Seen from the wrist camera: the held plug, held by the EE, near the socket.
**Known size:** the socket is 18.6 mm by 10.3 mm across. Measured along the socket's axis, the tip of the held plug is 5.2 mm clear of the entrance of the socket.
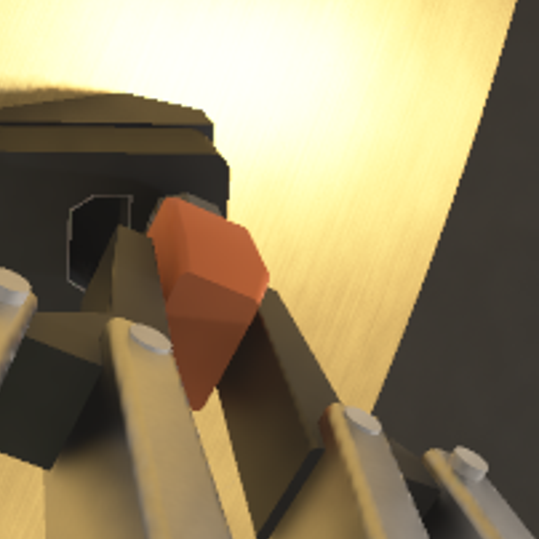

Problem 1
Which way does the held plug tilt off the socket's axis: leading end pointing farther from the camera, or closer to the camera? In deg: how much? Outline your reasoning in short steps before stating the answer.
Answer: Leading end at [169, 240]
30 mm back along its center line: [184, 308]
If it were straight, that would be at [198, 308]
The difference has a component of 3.9 px closer to the camera
At about 6.32 px/mm, that's 3.9 / 6.32 = 0.6 mm
Its tail end leans asin(0.6 / 30) = 1° that way, so its leading end points farther from the camera
=> Farther, 1 degree
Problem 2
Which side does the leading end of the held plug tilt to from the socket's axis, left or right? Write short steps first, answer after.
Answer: Leading end at [169, 240]
30 mm back along its center line: [184, 308]
If it were straight, that would be at [198, 308]
The difference has a component of 13.1 px left
At about 6.99 px/mm, that's 13.1 / 6.99 = 1.9 mm
Its tail end leans asin(1.9 / 30) = 4° that way, so its leading end points right
=> Right
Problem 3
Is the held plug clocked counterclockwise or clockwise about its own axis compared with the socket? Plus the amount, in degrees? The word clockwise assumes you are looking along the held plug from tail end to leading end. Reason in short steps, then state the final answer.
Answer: Across its leading end, its midline runs from [144, 229] to [194, 250]
Matched to the socket, that would run from [141, 239] to [197, 240]
So it's rolled about 22° clockwise
=> Clockwise, 22 degrees
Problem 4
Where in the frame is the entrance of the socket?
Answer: [98, 246]
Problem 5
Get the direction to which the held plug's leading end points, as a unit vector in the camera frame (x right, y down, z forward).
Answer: [0.01, -0.28, 0.96]
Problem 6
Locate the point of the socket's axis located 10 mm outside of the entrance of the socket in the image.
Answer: [102, 266]
